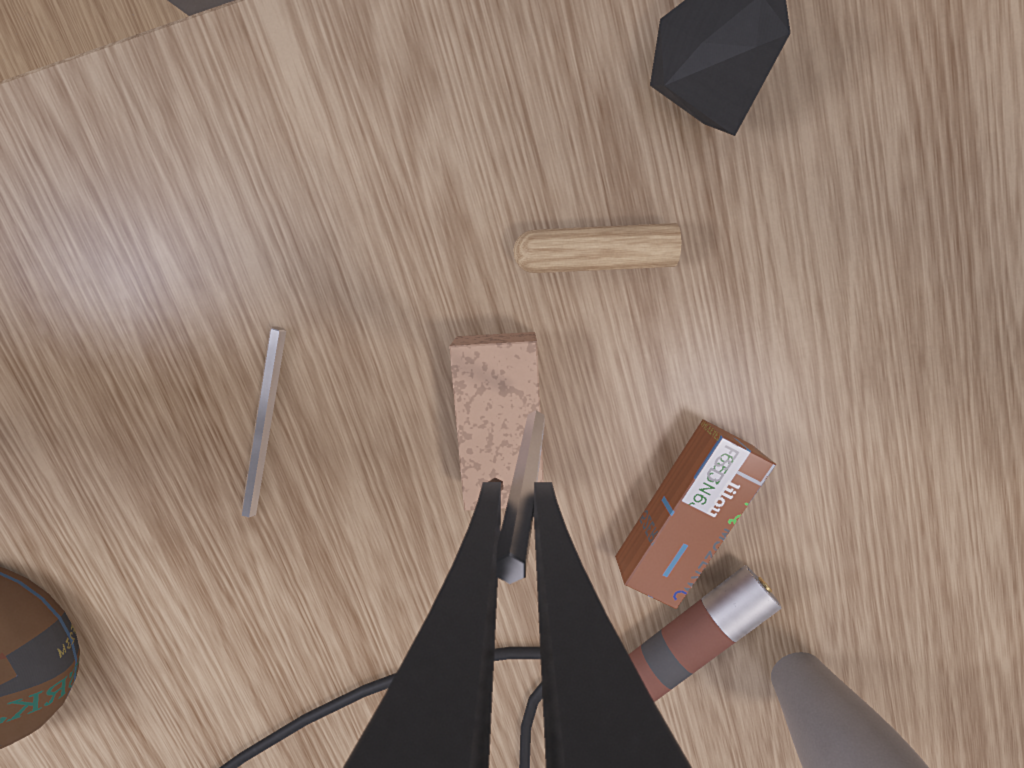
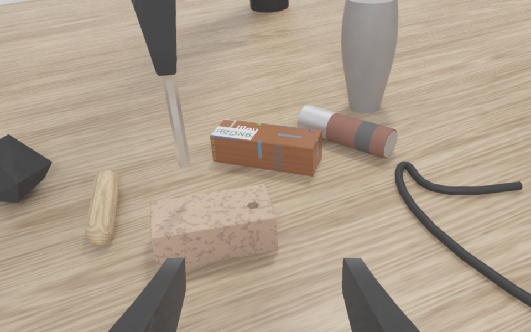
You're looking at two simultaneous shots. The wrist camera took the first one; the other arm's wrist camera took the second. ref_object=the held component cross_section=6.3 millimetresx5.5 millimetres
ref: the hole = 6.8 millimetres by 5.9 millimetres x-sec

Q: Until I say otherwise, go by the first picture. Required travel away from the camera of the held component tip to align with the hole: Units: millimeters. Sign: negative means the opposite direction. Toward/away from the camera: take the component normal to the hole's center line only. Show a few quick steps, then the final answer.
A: The first picture: tip at (536, 419), hole at (495, 485)
The second picture: tip at (184, 165), hole at (253, 205)
Let g be the gap along the axis, d the offset away from the first picture's camera, and s the offset to the right in the first picture
s ≈ 13.9 mm
In the first picture it looks -22.3 mm out along the axis: 0.42 g + 0.9 d - 0.07 s = -22.3
In the second picture it looks 24.4 mm out along the axis: 0.79 g + 0.03 d + 0.61 s = 24.4
Solving: g = 21.4 mm, d = -33.7 mm
Final answer: 33.7
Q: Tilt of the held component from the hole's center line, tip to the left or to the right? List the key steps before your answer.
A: Tip at (536, 419)
50 mm back along its center line: (524, 485)
If it were straight, that would be at (543, 485)
The difference has a component of 19.3 px to the left
At about 4.31 px/mm, that's 19.3 / 4.31 = 4.5 mm
Its back end leans asin(4.5 / 50) = 5° that way, so its tip points to the right
Final answer: right
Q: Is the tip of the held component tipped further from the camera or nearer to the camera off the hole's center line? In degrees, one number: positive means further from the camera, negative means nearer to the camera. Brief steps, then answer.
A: Tip at (536, 419)
50 mm back along its center line: (524, 485)
If it were straight, that would be at (543, 485)
The difference has a component of 1.1 px further from the camera
At about 3.98 px/mm, that's 1.1 / 3.98 = 0.3 mm
Its back end leans asin(0.3 / 50) = 0° that way
Final answer: 0
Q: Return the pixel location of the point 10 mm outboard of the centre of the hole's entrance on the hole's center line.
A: (494, 497)
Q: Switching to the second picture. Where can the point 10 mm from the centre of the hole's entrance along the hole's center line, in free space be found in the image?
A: (251, 190)
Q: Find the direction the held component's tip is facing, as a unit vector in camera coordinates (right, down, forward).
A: [0.04, 0.78, 0.62]
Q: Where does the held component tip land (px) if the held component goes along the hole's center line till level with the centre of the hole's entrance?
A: (190, 197)
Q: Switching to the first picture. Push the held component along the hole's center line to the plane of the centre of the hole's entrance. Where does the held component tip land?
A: (534, 401)
